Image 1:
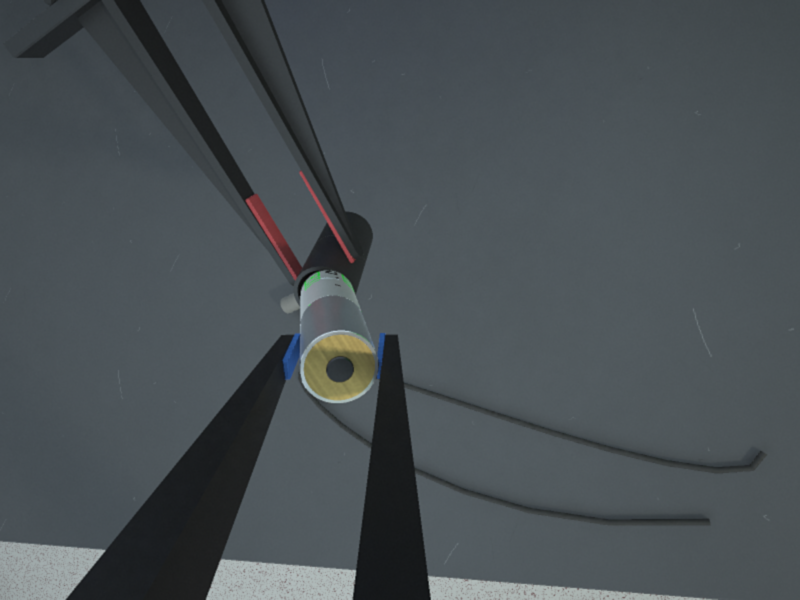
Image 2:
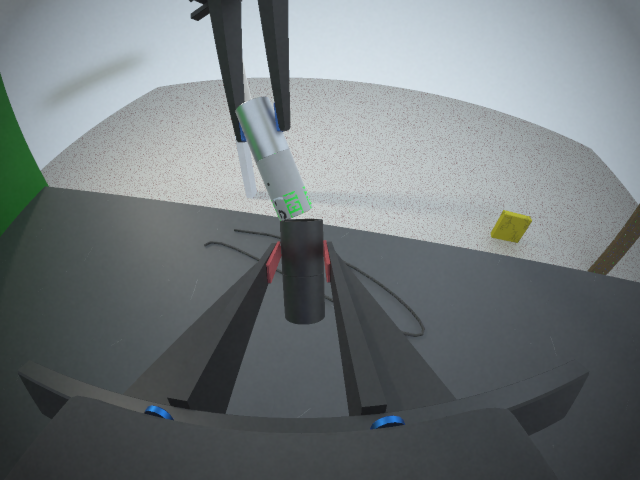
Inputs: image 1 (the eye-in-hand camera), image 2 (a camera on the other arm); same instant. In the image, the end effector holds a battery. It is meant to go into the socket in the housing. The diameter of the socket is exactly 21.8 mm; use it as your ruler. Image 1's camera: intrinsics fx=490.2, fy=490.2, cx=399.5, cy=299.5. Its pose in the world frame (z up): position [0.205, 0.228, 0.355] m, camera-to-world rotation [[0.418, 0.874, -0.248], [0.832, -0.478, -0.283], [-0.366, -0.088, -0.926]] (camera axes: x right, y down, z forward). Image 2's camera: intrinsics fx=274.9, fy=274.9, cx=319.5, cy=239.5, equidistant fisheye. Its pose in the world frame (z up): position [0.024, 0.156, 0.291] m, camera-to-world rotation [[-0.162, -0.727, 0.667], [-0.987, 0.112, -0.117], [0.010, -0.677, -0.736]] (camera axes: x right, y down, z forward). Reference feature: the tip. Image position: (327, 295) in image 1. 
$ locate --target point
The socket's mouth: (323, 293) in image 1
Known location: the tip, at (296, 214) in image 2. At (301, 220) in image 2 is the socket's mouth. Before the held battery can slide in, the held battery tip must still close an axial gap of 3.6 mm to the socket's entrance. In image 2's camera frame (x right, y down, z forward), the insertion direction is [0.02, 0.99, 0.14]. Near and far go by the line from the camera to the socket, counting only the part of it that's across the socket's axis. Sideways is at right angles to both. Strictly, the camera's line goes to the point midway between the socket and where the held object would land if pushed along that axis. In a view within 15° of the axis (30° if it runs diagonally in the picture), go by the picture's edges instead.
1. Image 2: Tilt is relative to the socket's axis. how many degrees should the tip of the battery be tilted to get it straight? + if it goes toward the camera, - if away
+5°
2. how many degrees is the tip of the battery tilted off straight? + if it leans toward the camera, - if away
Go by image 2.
-5°
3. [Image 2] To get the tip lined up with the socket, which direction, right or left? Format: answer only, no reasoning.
right
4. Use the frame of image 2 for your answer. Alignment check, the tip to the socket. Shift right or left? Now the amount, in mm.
right, 3 mm
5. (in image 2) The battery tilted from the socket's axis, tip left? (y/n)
no
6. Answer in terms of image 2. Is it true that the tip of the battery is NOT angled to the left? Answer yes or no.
yes
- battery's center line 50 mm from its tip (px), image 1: (335, 341)
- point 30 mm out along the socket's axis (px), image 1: (305, 336)
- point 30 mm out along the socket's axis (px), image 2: (300, 168)
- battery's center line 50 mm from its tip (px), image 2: (264, 134)
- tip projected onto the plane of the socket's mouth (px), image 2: (296, 220)
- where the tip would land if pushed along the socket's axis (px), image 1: (329, 291)
